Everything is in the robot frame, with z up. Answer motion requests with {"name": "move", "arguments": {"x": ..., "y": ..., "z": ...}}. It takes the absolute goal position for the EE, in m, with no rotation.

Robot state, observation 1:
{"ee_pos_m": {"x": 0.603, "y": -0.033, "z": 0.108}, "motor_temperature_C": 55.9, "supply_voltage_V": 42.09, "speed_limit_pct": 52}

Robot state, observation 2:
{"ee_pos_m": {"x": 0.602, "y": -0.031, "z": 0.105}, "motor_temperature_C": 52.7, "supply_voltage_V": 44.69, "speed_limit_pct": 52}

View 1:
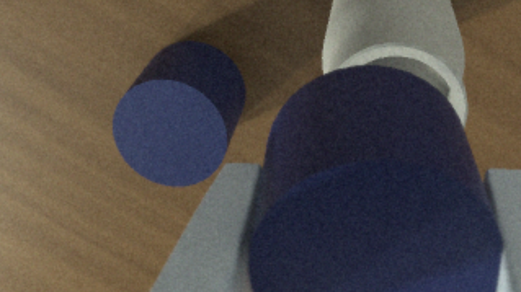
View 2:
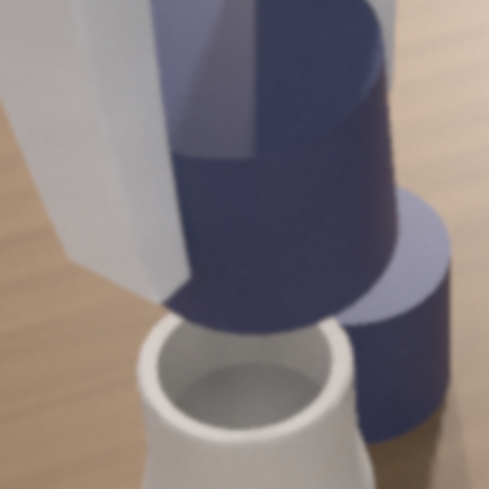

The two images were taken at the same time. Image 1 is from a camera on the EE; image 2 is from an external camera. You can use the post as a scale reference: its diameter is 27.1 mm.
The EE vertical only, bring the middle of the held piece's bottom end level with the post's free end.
{"name": "move", "arguments": {"x": 0.602, "y": -0.031, "z": 0.085}}
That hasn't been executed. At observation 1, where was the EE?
{"x": 0.603, "y": -0.033, "z": 0.108}
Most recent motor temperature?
52.7 C
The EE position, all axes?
{"x": 0.602, "y": -0.031, "z": 0.105}
